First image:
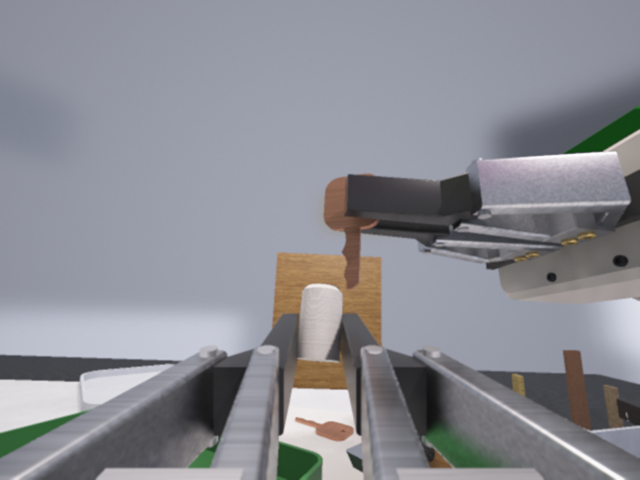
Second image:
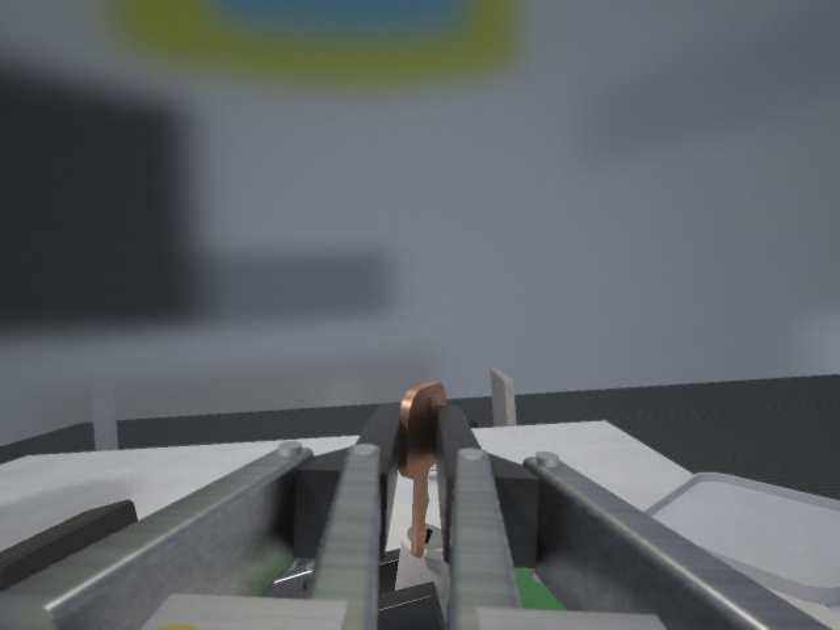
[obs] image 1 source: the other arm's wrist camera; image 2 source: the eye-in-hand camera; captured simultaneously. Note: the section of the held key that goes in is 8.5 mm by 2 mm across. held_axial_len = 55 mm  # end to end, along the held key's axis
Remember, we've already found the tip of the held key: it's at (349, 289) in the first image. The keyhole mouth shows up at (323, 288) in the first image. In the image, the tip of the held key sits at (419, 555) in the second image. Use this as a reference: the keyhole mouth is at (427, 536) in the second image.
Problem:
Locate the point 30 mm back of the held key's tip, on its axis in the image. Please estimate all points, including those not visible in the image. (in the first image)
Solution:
(351, 224)
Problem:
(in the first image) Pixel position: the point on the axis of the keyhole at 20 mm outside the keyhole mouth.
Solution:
(326, 246)
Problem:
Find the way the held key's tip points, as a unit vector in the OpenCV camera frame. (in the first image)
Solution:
[-0.06, 0.95, -0.32]
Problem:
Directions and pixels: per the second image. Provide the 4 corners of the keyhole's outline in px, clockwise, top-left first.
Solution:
(427, 528), (433, 530), (427, 544), (420, 542)
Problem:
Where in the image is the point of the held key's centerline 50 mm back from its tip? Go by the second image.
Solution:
(425, 400)
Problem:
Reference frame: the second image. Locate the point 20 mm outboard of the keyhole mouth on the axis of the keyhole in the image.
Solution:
(435, 480)
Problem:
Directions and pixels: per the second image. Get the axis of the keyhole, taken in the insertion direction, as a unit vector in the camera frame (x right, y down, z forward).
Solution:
[-0.13, 0.99, 0.04]
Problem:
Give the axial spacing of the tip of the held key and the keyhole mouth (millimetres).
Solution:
0.3 mm
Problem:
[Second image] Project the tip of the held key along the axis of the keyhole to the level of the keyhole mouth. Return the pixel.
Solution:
(419, 556)
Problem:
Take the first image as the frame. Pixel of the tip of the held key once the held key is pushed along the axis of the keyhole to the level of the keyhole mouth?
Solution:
(349, 289)
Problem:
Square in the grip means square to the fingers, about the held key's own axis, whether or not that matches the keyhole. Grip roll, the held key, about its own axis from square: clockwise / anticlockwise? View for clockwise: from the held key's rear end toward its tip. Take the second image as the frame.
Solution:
Clockwise
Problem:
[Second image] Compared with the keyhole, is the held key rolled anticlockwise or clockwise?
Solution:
Clockwise
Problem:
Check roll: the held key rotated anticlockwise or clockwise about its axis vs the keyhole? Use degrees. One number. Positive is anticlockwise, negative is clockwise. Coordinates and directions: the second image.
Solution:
-12
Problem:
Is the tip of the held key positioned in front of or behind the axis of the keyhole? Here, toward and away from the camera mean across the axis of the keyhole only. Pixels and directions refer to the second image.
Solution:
In front
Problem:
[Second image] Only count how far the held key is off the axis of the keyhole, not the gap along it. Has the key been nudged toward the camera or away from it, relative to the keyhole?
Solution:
Toward it
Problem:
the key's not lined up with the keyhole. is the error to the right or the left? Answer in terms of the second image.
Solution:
to the left
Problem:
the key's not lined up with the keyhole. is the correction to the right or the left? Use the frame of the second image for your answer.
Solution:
to the right
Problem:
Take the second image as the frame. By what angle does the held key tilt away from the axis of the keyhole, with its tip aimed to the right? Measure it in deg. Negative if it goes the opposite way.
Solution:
6
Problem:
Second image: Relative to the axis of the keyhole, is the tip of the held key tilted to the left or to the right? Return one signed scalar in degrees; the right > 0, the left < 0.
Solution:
6
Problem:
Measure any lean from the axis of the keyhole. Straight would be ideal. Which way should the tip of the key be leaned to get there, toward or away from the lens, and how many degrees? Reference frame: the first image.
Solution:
Toward the lens, 6°
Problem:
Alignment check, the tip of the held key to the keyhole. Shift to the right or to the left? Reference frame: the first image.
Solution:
Left
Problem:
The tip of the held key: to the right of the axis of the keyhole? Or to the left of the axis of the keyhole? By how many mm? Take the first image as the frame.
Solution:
Right, 11.4 mm
